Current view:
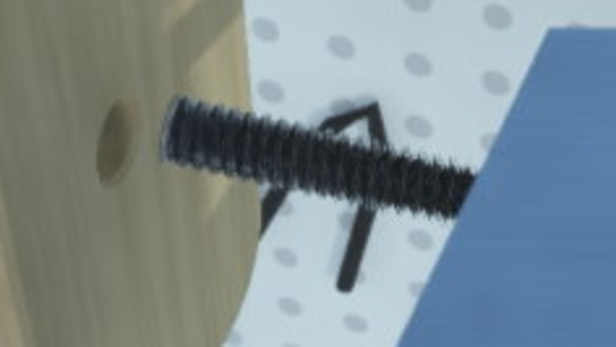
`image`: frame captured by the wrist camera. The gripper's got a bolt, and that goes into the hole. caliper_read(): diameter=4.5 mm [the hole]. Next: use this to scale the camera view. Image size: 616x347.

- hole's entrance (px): (119, 140)
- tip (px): (168, 127)
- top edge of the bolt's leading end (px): (176, 92)
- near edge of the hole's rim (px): (102, 136)
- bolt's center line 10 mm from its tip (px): (352, 170)
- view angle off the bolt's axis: 79°
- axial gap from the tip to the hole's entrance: 2.7 mm
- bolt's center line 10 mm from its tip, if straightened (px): (344, 172)
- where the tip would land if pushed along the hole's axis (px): (122, 116)
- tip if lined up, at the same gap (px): (165, 152)
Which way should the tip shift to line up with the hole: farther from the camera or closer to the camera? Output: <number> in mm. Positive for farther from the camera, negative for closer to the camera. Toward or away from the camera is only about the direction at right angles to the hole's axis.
0.4
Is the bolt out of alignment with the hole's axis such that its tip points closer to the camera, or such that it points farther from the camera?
closer
